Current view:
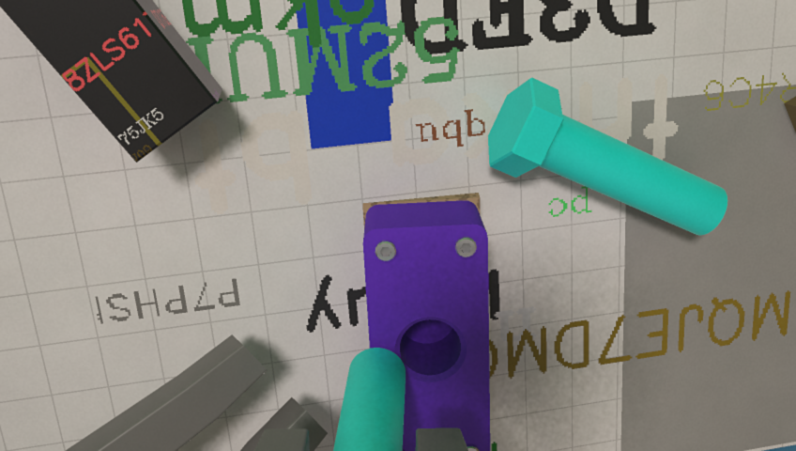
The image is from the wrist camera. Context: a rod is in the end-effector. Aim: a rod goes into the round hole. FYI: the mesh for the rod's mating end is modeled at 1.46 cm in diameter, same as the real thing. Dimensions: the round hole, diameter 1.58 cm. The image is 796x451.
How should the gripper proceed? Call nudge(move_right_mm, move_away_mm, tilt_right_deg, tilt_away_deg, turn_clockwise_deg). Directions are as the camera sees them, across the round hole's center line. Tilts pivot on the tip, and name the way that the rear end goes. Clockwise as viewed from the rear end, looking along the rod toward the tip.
nudge(13.9, -5.0, 2, 0, 0)
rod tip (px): (377, 373)
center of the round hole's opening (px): (430, 350)
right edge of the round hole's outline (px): (461, 348)
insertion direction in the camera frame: [-0.01, -0.30, 0.95]
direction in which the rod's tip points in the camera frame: [0.03, -0.30, 0.95]
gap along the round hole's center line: 0.0021 m
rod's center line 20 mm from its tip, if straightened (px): (375, 415)
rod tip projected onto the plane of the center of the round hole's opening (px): (377, 369)
